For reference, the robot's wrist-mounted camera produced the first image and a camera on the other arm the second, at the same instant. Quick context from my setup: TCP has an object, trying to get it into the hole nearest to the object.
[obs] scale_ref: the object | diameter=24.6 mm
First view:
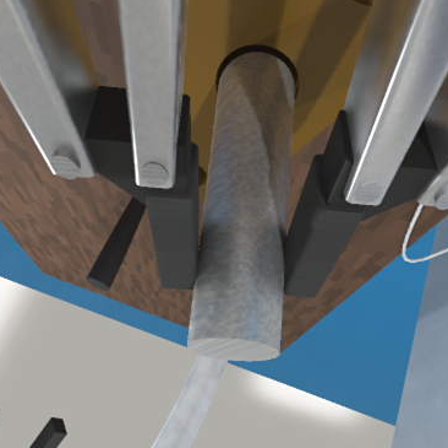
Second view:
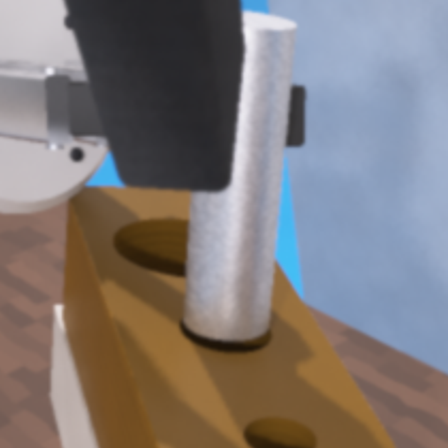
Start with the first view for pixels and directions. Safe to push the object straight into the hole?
No. Tilt the object's tail end 5° away from the camera, pivoting on its leading end. Then push it straight in.
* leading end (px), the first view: (256, 92)
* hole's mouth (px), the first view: (256, 87)
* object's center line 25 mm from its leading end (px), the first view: (250, 157)
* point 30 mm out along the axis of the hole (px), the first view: (247, 170)
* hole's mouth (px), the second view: (226, 330)
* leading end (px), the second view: (226, 322)
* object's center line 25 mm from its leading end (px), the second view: (232, 242)
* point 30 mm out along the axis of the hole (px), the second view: (238, 236)
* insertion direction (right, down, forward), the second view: [-0.20, 0.85, 0.49]
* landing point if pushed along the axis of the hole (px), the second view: (225, 329)
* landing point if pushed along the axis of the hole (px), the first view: (257, 86)
